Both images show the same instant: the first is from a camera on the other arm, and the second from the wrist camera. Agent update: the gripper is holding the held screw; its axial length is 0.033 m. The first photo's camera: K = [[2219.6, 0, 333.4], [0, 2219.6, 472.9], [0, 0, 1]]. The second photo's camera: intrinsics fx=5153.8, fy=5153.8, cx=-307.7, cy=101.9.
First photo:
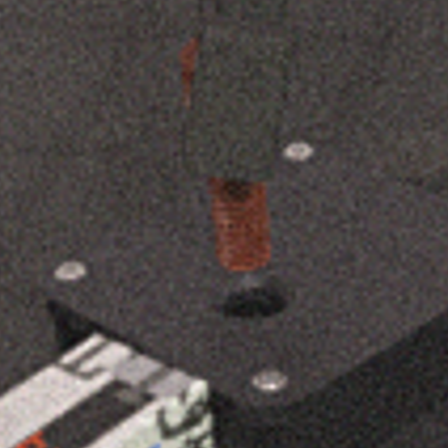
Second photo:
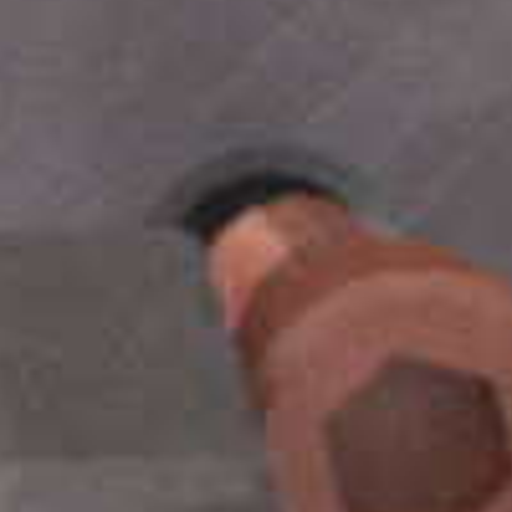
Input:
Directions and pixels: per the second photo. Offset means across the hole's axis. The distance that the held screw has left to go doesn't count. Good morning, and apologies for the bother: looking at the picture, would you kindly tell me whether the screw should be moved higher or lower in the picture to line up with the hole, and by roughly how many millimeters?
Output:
Lower, by 0.9 mm

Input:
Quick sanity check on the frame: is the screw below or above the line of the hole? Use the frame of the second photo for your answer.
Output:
Above

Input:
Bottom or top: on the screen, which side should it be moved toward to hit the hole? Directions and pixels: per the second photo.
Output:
bottom
